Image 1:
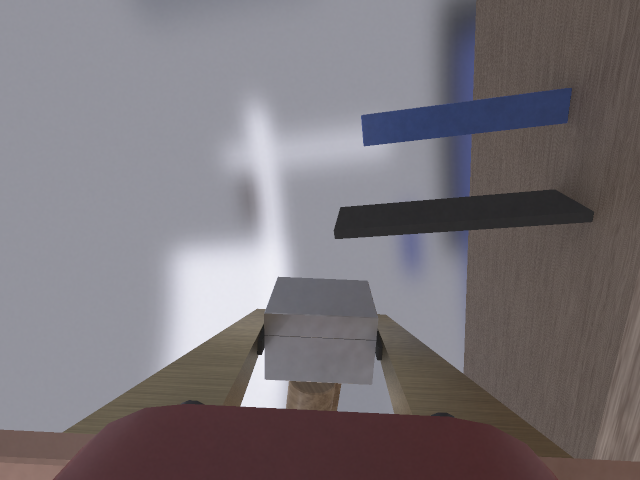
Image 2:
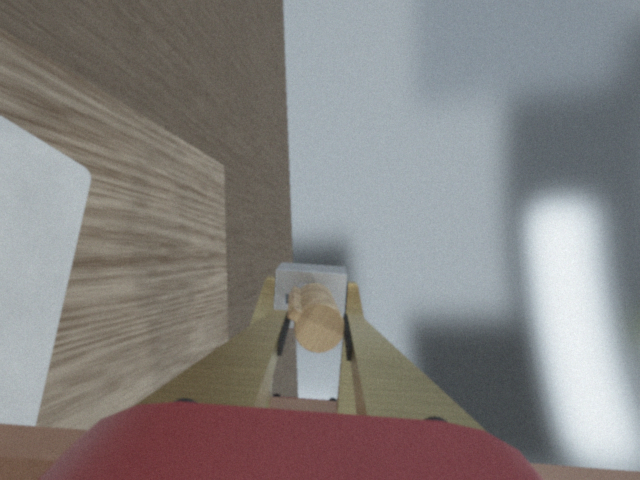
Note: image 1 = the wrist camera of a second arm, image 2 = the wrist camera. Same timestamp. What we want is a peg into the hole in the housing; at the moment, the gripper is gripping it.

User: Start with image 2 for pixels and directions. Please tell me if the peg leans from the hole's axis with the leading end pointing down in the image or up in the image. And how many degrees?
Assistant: 0°
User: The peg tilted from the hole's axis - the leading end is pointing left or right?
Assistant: left
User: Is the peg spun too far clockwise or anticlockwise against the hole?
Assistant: clockwise
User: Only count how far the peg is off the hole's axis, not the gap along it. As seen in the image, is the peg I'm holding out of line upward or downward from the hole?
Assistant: upward
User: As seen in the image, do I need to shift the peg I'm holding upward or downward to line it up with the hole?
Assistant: downward
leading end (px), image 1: [312, 377]
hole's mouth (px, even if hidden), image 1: [319, 356]
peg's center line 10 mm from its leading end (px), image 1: [309, 399]
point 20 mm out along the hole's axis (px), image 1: [317, 402]
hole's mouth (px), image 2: [309, 300]
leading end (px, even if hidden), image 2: [313, 302]
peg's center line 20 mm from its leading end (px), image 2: [316, 314]
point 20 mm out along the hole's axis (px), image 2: [307, 312]
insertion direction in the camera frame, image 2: [0.01, -0.07, 1.00]
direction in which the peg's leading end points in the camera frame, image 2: [-0.07, -0.07, 1.00]
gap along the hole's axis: 11 mm
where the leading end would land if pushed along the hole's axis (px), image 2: [314, 296]
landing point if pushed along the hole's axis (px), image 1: [313, 352]
